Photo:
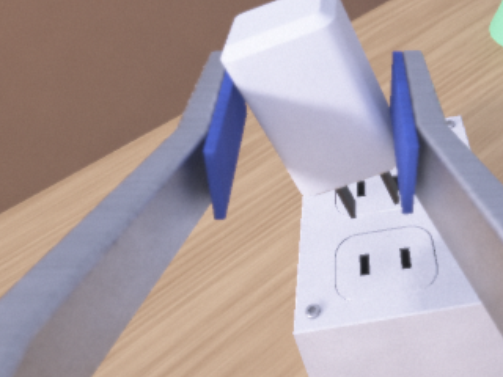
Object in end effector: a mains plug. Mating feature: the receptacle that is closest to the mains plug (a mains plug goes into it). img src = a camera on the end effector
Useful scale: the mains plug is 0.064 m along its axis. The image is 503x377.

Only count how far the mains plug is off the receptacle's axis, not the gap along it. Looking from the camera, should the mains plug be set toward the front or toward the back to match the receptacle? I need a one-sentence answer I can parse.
It should be set toward the back.
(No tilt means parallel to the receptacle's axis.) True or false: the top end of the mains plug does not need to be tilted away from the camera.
True
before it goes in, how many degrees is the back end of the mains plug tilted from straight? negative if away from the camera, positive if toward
-3°
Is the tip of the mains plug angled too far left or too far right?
Too far right
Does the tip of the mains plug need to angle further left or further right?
Further left
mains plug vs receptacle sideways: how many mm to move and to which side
1 mm, left
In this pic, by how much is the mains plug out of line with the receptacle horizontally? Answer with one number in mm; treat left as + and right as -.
-1 mm
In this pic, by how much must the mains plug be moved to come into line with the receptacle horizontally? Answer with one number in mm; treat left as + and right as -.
+1 mm
